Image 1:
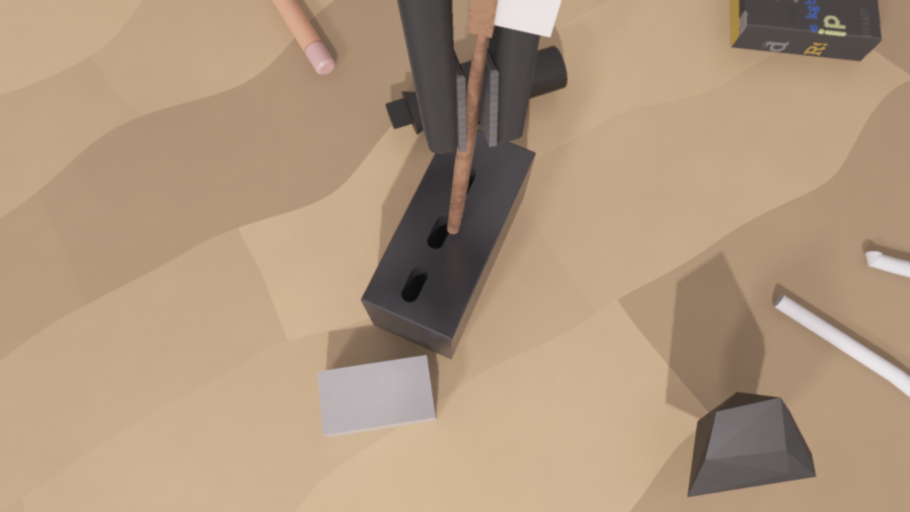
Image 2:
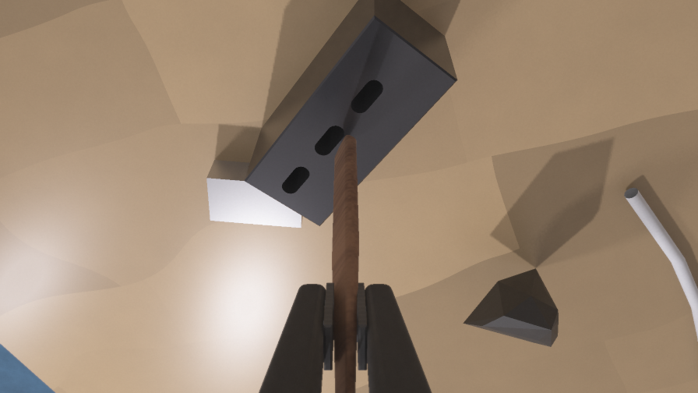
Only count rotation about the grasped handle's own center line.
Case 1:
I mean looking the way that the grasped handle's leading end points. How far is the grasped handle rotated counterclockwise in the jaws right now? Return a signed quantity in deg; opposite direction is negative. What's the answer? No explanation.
-25.5
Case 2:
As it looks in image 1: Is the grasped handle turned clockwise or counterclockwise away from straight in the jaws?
clockwise
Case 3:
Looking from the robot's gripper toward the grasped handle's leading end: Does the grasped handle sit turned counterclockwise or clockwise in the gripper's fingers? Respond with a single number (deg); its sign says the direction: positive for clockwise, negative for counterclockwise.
25.5
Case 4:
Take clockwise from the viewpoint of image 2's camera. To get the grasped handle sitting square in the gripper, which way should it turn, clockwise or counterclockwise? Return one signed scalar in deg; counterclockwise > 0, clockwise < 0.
25.5
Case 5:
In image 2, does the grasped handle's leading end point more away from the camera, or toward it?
away
